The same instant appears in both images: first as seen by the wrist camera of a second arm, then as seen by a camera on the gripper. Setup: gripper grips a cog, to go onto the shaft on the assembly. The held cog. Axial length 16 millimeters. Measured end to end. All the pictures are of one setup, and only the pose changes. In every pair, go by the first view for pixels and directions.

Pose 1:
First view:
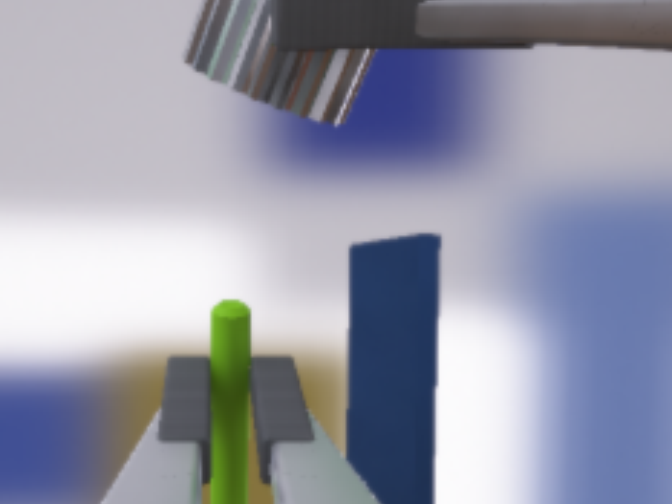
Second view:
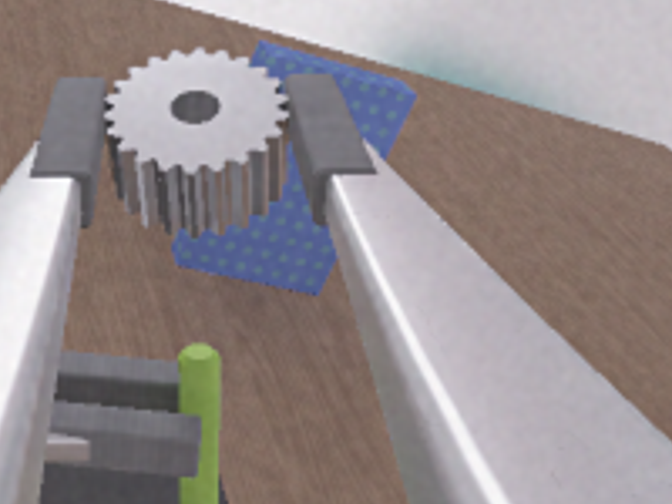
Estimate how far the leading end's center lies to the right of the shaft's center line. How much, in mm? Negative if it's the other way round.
5.6
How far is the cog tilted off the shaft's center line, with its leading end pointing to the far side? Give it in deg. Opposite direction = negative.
1
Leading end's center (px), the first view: (264, 89)

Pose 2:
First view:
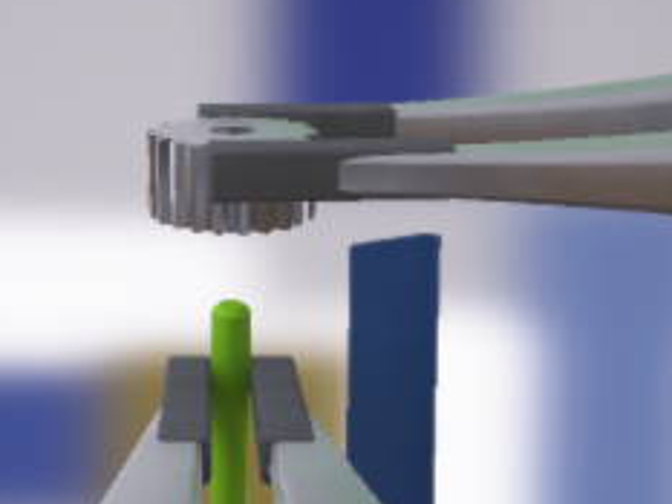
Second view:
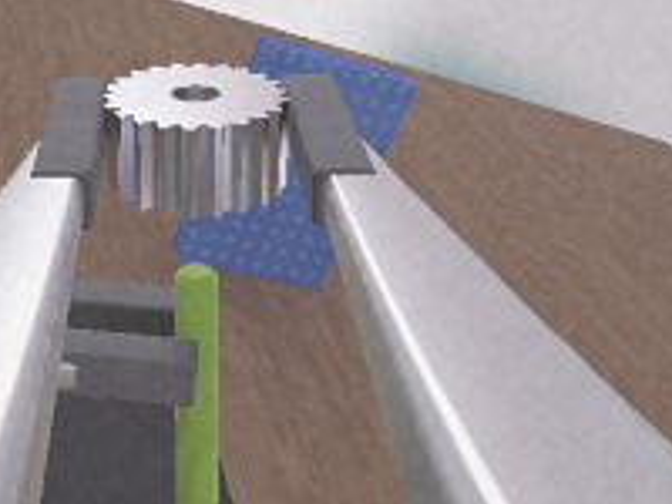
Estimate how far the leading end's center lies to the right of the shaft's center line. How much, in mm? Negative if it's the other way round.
0.0
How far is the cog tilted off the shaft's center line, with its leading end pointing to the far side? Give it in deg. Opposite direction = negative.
0
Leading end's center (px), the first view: (232, 212)

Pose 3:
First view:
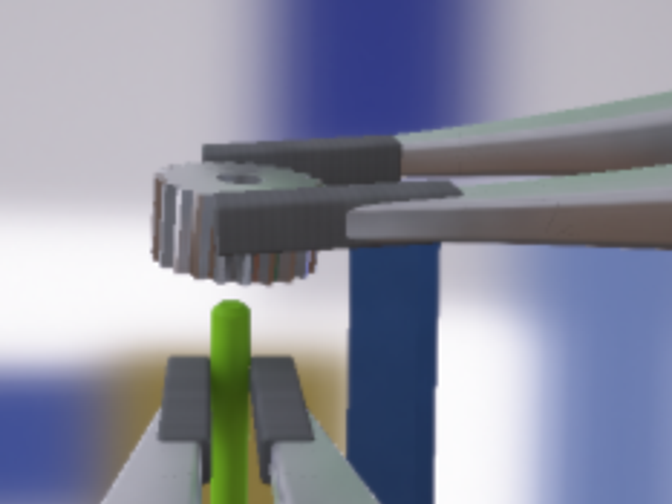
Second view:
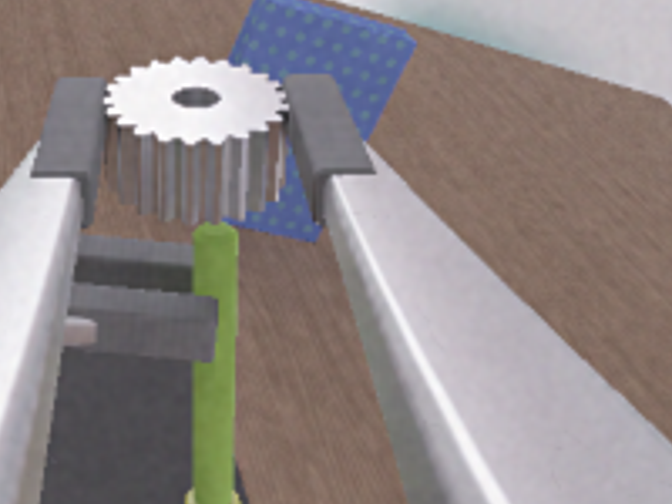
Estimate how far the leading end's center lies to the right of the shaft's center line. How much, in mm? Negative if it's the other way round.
0.3
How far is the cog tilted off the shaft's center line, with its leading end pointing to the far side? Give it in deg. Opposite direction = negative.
-1
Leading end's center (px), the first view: (233, 259)

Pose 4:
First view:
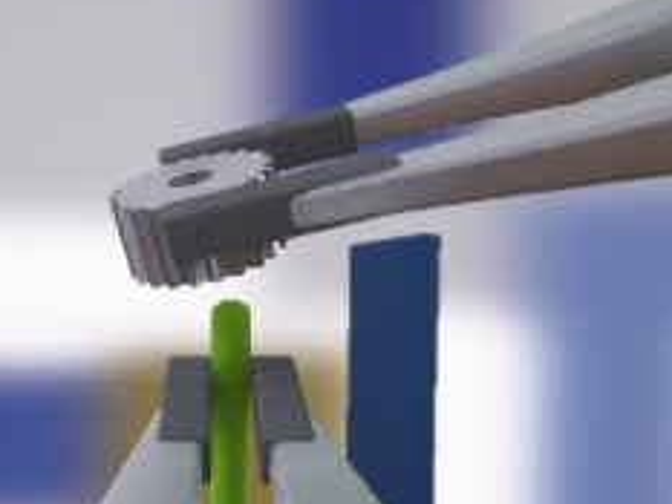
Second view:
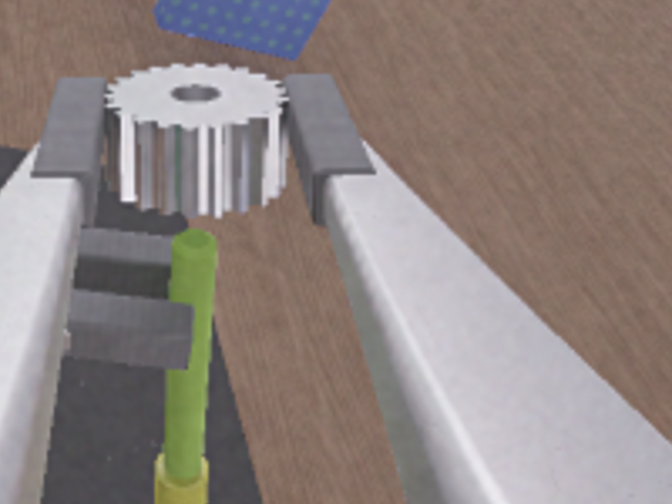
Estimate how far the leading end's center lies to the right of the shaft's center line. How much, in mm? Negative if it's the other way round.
-4.3
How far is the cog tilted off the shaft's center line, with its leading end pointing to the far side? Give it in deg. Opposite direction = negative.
3
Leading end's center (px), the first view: (209, 254)
